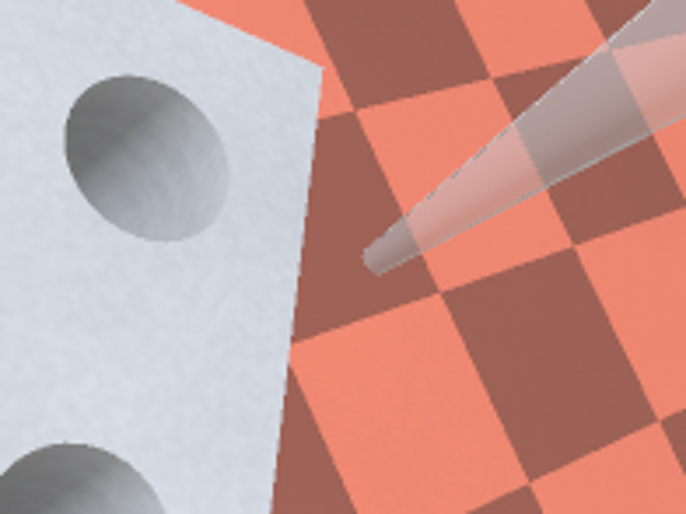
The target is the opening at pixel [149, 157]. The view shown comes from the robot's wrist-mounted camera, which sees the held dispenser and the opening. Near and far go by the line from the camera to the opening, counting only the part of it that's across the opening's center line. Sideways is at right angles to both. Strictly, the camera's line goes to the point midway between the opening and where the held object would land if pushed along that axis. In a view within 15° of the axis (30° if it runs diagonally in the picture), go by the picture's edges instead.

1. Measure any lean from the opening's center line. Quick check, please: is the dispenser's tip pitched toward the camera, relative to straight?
Yes

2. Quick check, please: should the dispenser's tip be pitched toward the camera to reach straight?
No

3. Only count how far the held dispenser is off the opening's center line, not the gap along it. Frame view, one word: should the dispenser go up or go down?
up

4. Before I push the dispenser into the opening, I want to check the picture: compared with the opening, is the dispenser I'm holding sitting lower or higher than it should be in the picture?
lower

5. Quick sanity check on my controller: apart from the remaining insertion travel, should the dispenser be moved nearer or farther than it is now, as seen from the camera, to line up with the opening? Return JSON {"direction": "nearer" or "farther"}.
{"direction": "nearer"}
